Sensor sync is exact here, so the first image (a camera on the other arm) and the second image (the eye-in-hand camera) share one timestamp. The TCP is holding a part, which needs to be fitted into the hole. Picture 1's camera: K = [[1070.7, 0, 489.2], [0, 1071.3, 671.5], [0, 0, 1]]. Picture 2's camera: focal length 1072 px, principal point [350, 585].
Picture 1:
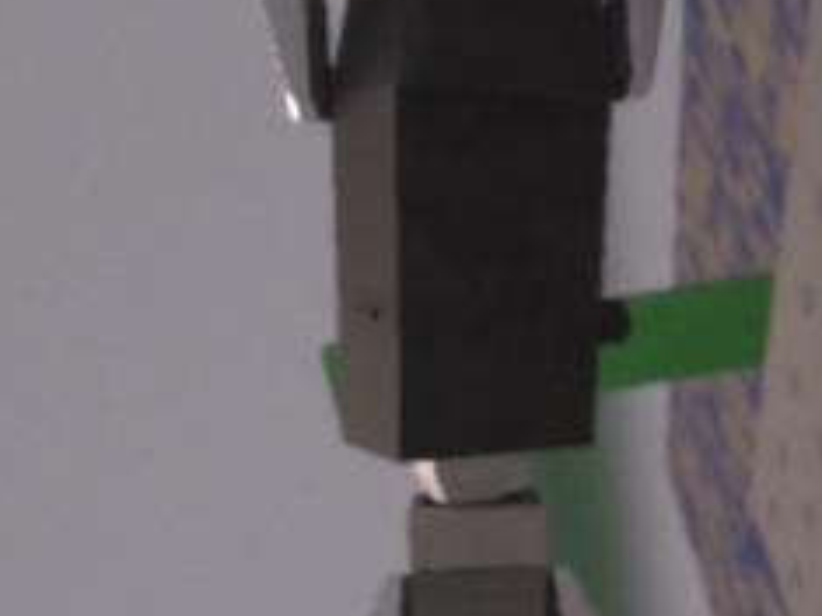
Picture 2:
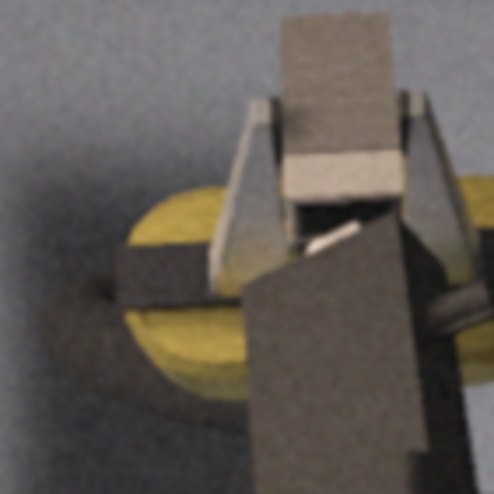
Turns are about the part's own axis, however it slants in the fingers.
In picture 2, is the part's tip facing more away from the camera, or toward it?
away

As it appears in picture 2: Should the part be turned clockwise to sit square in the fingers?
yes
